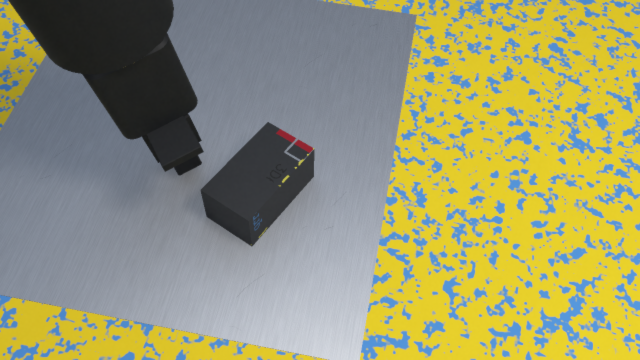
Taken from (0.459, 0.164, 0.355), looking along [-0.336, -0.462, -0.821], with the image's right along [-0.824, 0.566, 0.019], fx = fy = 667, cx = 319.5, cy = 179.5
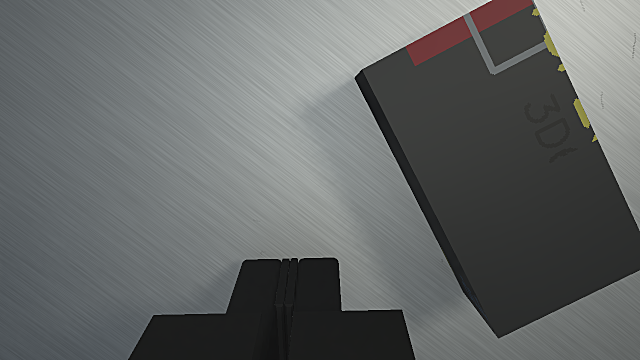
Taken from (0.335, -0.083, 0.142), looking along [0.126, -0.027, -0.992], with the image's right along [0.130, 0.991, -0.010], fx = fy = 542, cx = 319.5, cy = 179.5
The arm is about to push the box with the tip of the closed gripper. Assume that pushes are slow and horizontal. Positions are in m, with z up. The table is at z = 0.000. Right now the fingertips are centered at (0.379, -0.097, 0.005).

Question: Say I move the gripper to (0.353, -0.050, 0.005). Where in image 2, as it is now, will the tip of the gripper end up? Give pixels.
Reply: (464, 167)

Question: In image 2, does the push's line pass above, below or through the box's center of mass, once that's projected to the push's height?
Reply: Through it

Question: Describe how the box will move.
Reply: It slides along with almost no turn.
